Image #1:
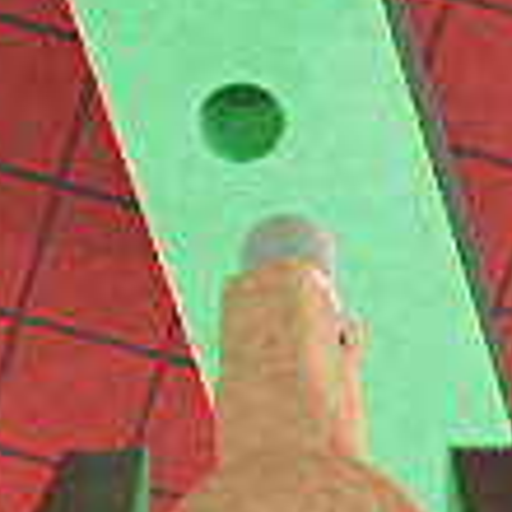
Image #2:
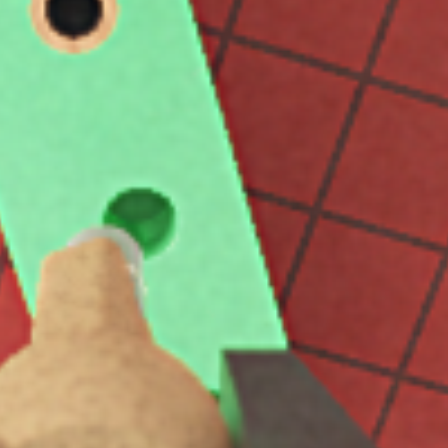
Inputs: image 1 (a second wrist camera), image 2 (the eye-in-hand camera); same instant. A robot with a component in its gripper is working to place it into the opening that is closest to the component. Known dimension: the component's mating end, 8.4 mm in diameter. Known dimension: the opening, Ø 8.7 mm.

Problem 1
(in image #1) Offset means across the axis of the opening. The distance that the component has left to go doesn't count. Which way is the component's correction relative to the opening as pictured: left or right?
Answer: Left

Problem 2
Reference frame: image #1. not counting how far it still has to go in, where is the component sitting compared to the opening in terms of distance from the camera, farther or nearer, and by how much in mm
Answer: farther, 2.7 mm

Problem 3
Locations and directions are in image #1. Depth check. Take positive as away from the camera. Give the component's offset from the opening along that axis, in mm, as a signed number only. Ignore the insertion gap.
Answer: +2.7
